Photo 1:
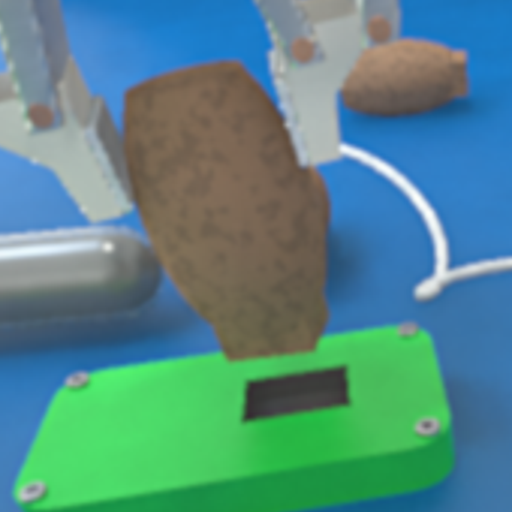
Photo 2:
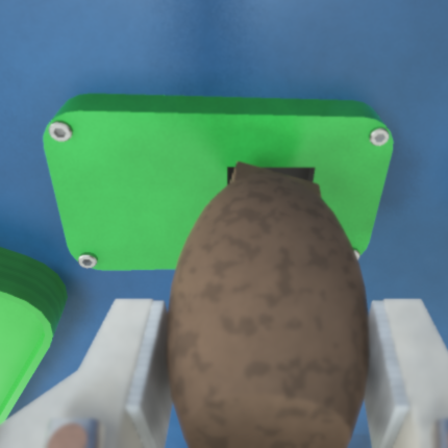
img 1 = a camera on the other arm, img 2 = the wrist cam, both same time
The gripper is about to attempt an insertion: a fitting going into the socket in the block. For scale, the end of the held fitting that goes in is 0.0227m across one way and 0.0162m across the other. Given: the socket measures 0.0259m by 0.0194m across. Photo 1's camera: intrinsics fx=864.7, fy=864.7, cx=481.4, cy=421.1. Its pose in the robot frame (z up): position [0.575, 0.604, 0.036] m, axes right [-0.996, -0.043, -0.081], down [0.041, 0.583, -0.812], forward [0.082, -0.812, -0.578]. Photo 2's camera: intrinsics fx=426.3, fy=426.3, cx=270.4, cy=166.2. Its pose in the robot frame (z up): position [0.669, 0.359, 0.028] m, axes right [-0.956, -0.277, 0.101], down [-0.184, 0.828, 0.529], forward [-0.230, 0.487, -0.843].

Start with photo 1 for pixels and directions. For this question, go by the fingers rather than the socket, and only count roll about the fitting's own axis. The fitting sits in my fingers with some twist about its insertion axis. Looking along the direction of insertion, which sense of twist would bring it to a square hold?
Counterclockwise

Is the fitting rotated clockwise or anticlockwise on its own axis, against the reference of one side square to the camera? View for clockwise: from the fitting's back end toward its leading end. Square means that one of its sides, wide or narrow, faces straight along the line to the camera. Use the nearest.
clockwise

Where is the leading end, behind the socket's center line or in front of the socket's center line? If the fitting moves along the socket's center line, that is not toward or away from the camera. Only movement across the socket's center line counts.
behind

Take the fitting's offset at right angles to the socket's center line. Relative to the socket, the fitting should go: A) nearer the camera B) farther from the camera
A

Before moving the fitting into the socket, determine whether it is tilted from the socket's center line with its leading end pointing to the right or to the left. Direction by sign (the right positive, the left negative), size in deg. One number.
6

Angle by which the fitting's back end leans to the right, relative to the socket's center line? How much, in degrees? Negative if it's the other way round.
-6

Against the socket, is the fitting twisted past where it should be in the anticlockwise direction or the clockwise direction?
clockwise

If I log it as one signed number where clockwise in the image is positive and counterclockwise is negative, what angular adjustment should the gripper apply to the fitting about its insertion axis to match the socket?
-14°
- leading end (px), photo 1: (280, 340)
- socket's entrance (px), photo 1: (296, 392)
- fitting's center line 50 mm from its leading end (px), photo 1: (205, 139)
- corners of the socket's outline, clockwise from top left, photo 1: (245, 380), (347, 364), (350, 405), (241, 423)
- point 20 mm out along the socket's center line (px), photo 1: (278, 321)
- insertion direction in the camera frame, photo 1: [0.08, 0.81, 0.58]
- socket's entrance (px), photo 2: (269, 194)
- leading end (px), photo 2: (269, 195)
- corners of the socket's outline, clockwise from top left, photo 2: (227, 166), (315, 167), (307, 218), (226, 219)
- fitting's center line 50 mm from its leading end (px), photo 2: (268, 360)
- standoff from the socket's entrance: 10.8 mm
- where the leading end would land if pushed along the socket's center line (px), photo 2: (265, 173)
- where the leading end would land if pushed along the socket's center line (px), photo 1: (289, 377)
